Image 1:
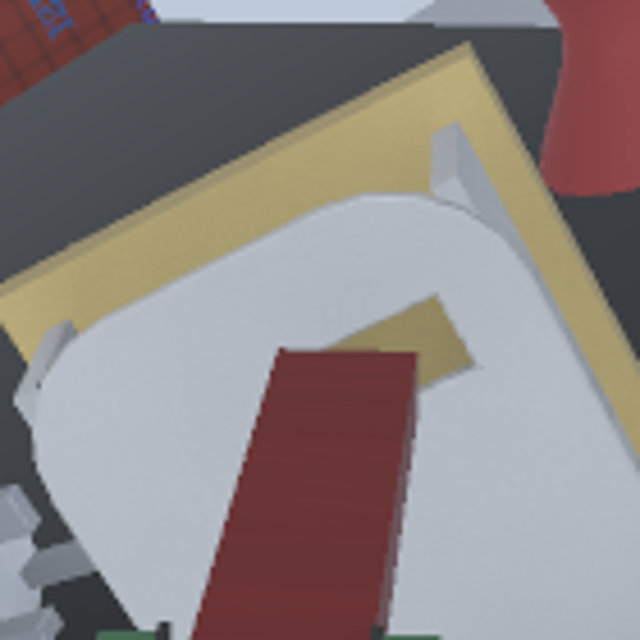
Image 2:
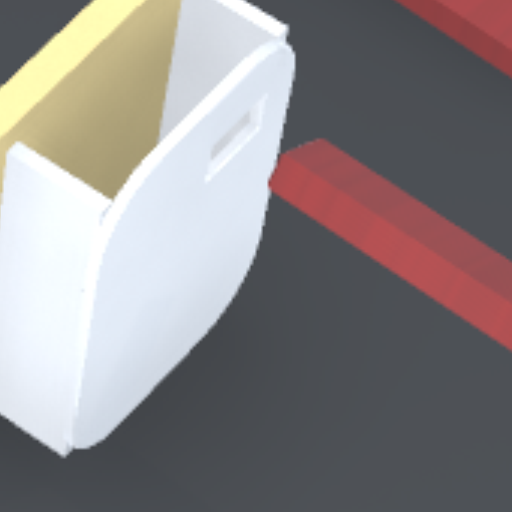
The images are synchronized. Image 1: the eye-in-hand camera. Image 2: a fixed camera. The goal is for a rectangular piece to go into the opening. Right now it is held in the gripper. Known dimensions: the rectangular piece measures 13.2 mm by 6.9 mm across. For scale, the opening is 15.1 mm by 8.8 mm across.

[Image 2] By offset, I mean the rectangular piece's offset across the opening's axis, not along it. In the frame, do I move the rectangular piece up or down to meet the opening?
down

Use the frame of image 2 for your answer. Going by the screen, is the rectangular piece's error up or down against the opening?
The error is up on the screen.

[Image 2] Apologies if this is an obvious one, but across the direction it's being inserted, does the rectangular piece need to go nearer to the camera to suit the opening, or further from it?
further

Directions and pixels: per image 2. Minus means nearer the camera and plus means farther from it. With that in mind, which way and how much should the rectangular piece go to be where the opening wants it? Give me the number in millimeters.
+4.6 mm

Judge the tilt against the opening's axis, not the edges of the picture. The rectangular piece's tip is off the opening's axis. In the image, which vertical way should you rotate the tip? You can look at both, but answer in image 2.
Down

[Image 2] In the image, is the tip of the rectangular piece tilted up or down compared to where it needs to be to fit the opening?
up

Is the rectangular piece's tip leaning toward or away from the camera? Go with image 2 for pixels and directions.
It's leaning away from the camera.

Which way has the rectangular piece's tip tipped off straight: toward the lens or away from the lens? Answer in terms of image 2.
Away from the lens, by 2°.
